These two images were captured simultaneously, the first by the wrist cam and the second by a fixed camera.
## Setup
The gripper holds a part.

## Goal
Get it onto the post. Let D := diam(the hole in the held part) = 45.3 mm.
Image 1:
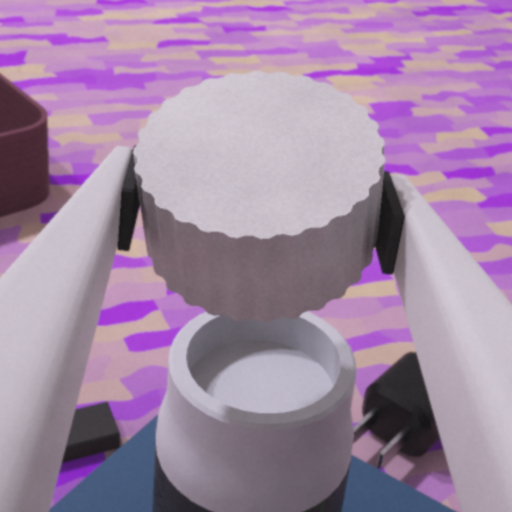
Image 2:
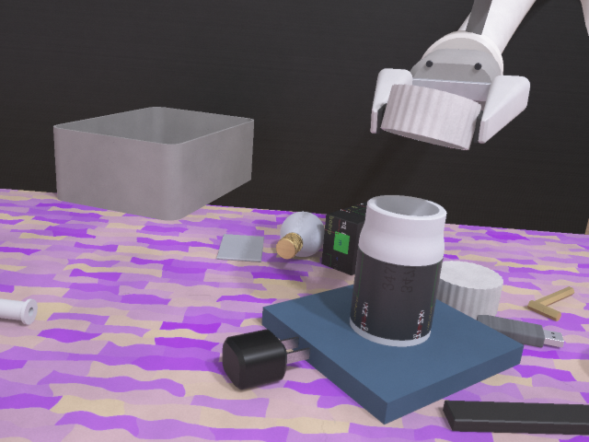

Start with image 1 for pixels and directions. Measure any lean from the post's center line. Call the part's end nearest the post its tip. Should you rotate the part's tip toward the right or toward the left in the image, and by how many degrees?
Toward the left, 5°

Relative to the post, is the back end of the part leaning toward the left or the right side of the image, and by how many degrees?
Toward the left side, 5 degrees

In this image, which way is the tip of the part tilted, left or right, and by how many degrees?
Right, 5 degrees

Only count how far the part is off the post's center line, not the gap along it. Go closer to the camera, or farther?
Farther.

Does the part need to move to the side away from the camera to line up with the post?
Yes

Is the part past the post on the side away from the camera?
No

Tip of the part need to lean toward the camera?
Yes

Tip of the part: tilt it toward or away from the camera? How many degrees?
Toward, 14°

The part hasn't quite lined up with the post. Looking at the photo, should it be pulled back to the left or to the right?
It should be pulled back to the right.
